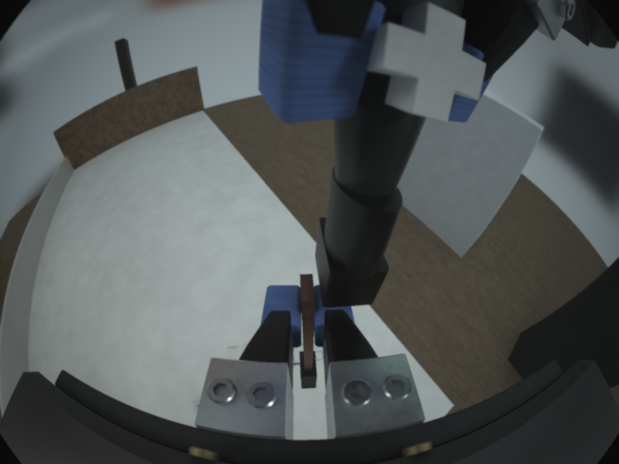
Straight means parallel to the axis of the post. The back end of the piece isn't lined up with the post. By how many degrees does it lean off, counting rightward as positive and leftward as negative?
+4°
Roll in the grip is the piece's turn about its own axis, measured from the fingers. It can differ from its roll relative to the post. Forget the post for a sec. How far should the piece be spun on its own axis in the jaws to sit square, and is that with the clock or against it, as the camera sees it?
20 degrees against the clock
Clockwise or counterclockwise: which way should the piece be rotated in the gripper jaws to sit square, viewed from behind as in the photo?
Counterclockwise
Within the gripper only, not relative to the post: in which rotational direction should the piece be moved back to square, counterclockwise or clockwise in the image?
Counterclockwise
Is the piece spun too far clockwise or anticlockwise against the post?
anticlockwise
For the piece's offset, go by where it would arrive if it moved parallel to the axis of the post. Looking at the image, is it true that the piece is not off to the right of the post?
No
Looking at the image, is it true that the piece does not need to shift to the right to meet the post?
Yes
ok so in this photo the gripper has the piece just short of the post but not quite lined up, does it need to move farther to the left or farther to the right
farther to the left
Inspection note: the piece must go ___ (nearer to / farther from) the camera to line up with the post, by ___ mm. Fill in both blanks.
Nearer to, 3.7 mm
